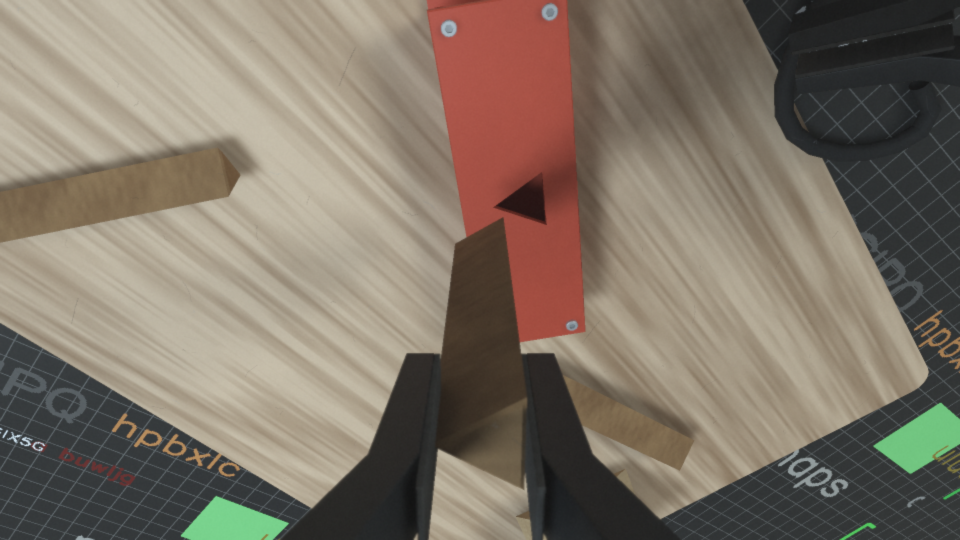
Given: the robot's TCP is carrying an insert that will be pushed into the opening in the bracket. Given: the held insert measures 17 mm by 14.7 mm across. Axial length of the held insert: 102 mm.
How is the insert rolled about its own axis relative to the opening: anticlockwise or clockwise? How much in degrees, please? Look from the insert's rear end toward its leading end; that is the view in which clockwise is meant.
8 degrees clockwise
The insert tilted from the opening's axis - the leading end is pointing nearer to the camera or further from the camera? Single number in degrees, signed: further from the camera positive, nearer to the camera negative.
14
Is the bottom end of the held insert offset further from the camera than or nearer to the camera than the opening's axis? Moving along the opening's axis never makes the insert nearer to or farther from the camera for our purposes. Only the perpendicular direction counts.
Nearer
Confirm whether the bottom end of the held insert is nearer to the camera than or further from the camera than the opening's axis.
Nearer
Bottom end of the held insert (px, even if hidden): (487, 242)
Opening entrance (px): (527, 201)
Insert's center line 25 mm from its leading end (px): (488, 271)
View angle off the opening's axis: 29 degrees
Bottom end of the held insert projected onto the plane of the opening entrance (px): (479, 201)
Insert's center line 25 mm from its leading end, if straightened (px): (495, 290)
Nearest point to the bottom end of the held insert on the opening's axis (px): (540, 243)
